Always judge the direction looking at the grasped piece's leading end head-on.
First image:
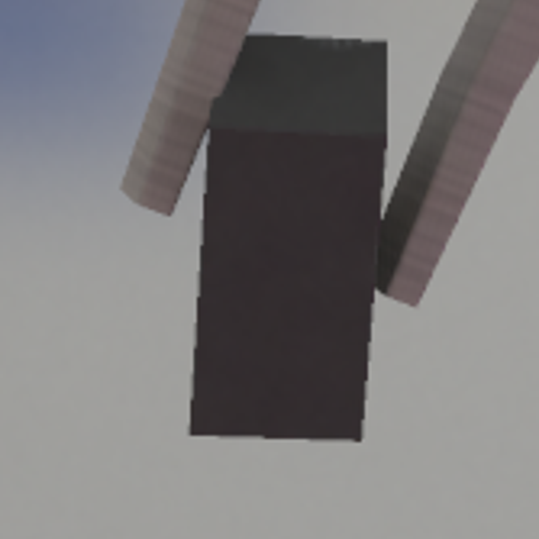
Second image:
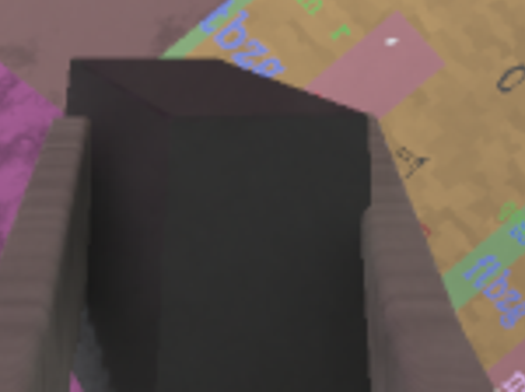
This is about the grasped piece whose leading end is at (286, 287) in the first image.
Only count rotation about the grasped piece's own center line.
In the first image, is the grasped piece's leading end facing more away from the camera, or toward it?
Toward

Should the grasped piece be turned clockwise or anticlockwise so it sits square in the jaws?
Clockwise
